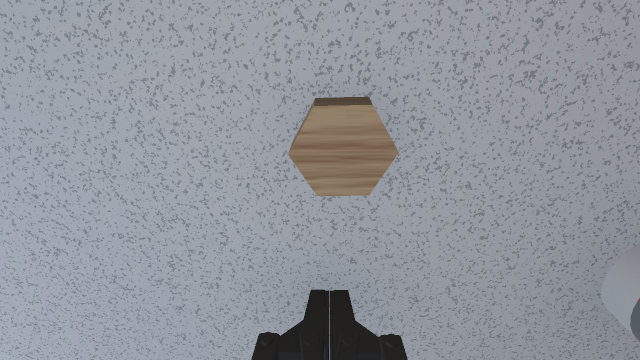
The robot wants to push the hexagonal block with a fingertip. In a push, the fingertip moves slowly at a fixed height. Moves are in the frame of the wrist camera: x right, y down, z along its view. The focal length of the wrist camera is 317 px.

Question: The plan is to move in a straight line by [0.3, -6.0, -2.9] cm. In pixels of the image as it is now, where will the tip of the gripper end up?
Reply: [341, 165]

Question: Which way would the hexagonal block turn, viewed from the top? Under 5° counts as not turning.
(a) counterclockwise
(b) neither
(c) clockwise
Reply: b
